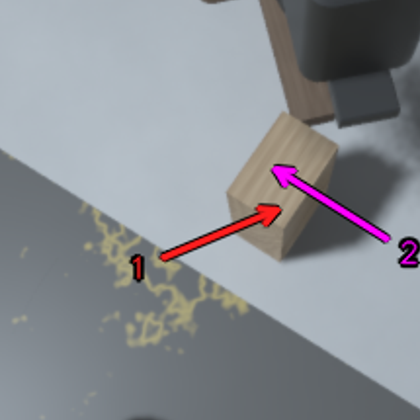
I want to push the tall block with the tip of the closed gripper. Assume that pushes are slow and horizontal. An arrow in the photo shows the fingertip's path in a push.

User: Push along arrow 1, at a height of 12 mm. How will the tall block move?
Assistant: It slides along with almost no turn.
